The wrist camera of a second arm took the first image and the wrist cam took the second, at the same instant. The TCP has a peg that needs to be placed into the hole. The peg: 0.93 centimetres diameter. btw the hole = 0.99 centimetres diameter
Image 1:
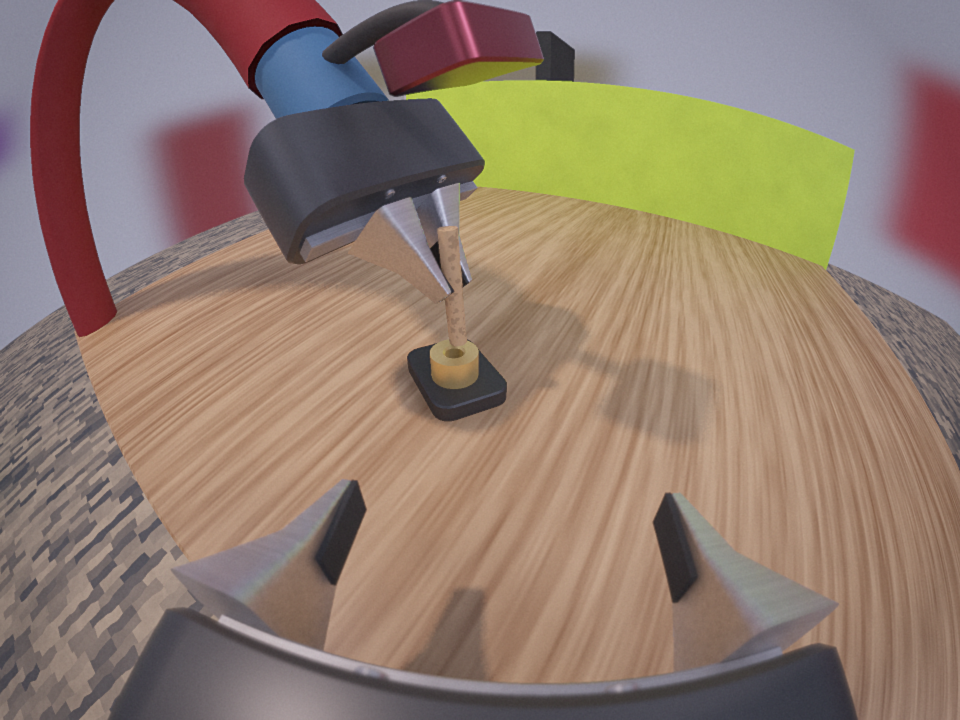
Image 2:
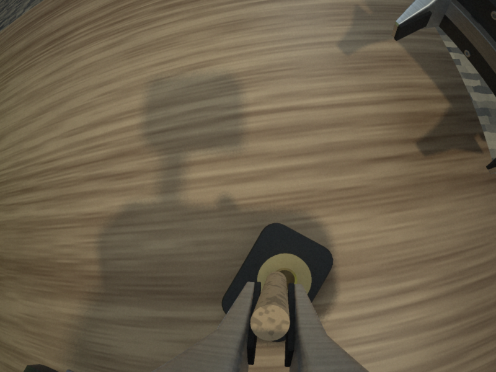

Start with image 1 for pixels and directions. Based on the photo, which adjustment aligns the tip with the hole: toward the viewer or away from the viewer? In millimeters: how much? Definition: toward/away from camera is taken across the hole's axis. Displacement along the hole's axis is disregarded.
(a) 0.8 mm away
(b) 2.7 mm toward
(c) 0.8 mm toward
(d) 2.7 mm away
b
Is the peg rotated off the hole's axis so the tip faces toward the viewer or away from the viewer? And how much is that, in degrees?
toward, 0.5°
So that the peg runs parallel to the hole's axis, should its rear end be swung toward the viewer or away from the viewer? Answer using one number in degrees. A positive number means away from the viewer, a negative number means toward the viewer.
-0.5
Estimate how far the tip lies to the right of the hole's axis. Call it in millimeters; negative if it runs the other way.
2.3
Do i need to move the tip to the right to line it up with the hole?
no
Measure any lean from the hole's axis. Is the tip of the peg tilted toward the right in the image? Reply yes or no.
yes
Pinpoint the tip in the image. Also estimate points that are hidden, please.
[458, 341]
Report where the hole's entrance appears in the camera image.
[454, 351]
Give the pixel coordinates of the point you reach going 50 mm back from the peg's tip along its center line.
[449, 251]
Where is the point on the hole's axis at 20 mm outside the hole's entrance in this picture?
[452, 318]
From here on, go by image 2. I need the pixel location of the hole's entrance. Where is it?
[284, 280]
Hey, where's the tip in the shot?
[276, 281]
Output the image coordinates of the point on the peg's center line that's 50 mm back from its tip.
[271, 310]
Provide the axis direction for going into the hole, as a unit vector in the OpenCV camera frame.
[0.15, 0.23, 0.96]
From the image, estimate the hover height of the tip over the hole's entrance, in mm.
4.6 mm
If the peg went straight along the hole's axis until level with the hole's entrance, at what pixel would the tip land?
[276, 280]
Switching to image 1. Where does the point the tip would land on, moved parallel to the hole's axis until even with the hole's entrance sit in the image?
[458, 348]
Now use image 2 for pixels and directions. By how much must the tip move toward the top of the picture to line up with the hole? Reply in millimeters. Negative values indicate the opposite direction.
-0.2
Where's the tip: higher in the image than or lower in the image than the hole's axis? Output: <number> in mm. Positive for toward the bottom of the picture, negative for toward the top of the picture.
-0.2
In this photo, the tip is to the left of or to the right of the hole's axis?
left
